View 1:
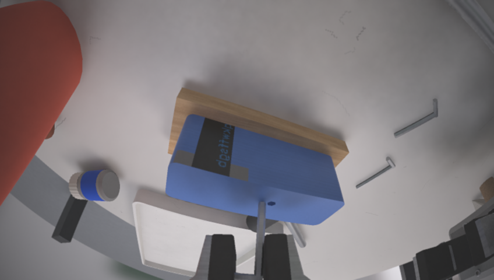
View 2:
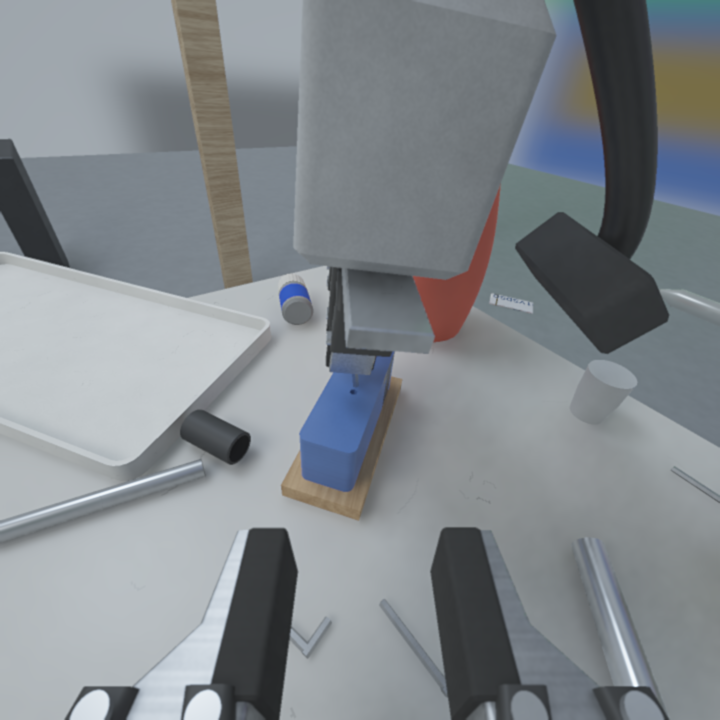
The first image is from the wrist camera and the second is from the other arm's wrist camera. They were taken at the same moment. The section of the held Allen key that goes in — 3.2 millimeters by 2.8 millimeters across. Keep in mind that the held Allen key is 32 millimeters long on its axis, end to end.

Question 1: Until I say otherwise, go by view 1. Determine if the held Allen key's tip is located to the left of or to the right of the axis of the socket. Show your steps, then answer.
Tip at (262, 202), socket at (271, 203)
Gap along the axis ≈ 0.3 mm
Pushed straight in, it lands at (262, 202)
Its miss has a component of 9.2 px left
Scale that way ≈ 2.45 px/mm
Offset = 9.2 / 2.45 = 3.8 mm
Answer: left
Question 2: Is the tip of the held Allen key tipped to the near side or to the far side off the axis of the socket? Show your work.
If it were straight, the held Allen key would be seen about 59° from end-on
It's seen about 66° from end-on
Its back end leans 66 - 59 = 7° to the far side, so its tip points to the near side
Answer: near side
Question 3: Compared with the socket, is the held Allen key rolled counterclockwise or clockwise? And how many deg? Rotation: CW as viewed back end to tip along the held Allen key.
Can't tell exactly from this view: probably between 4° clockwise and 30° counterclockwise. I'd look again from closer, or from another side.
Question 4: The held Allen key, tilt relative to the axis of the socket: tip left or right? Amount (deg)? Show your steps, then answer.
Tip at (262, 202)
30 mm back along its center line: (258, 277)
If it were straight, that would be at (262, 275)
The difference has a component of 4.6 px left
At about 2.9 px/mm, that's 4.6 / 2.9 = 1.6 mm
Its back end leans asin(1.6 / 30) = 3° that way, so its tip points right
Answer: right, 3°
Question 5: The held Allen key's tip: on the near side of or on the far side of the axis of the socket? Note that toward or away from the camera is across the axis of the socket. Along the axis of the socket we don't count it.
near side
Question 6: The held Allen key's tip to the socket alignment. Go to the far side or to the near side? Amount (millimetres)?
far side, 1.6 mm
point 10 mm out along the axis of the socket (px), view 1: (272, 225)
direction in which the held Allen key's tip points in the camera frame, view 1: [0.07, -0.76, 0.64]
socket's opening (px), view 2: (353, 392)
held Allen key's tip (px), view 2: (356, 385)
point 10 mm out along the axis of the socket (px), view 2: (354, 375)
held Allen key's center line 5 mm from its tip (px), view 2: (355, 377)
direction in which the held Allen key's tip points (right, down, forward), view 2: [0.06, 0.80, 0.60]
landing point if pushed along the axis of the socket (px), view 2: (355, 386)
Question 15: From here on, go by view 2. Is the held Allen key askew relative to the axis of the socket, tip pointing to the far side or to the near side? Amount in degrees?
near side, 2°
